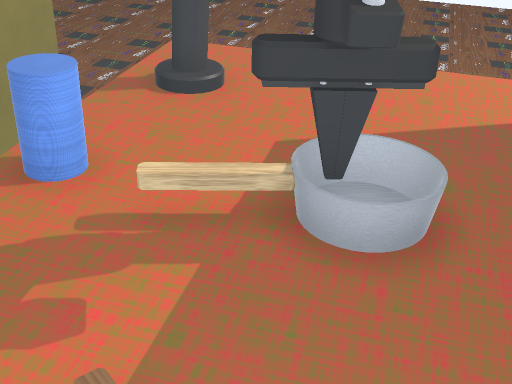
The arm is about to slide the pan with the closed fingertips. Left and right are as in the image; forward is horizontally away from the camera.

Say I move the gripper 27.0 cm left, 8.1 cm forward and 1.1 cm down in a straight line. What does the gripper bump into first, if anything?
The pan
